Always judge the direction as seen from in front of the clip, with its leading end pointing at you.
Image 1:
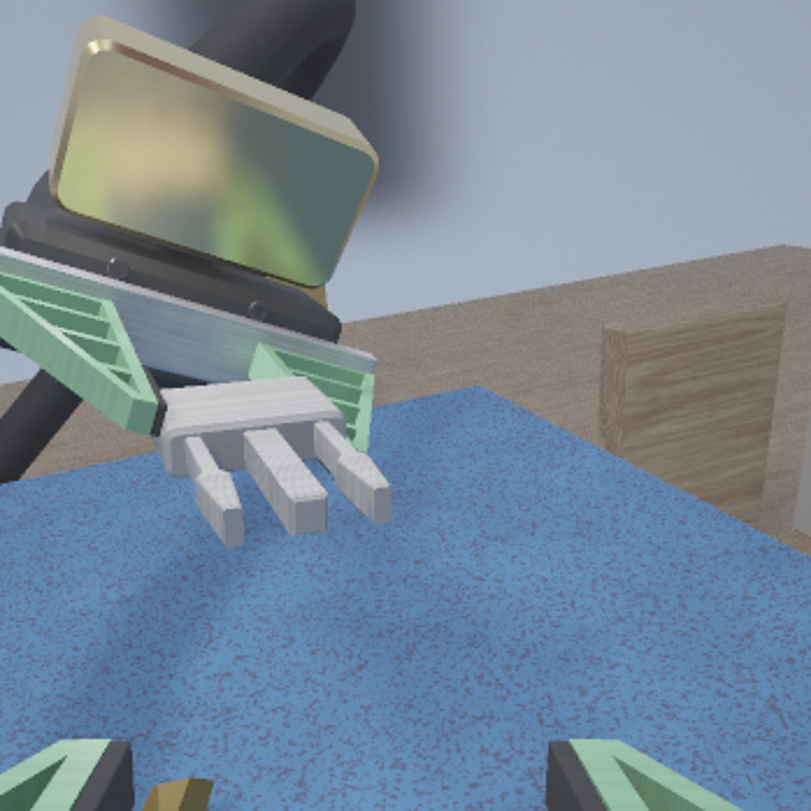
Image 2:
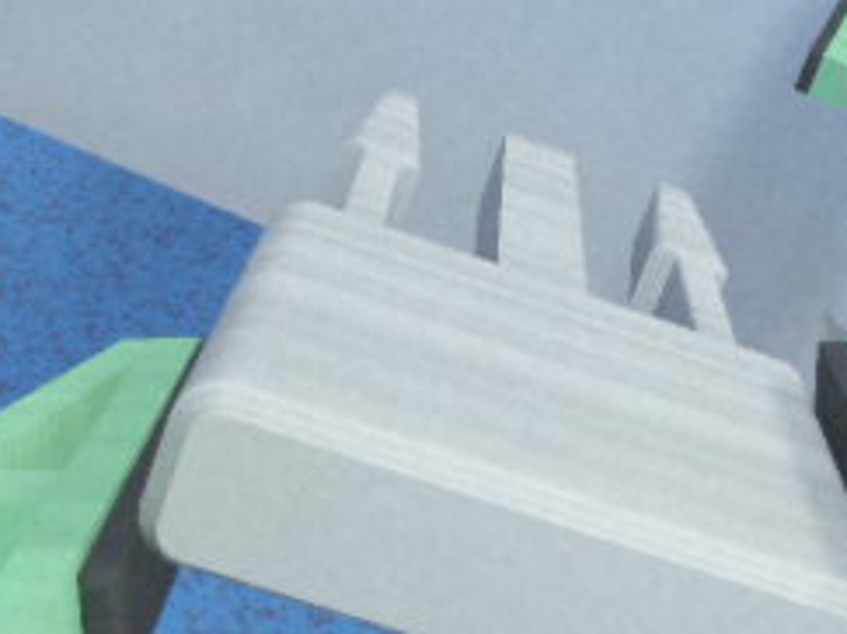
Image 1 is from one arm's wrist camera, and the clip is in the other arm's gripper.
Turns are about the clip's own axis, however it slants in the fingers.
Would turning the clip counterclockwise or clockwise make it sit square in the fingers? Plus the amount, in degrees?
20.0° clockwise
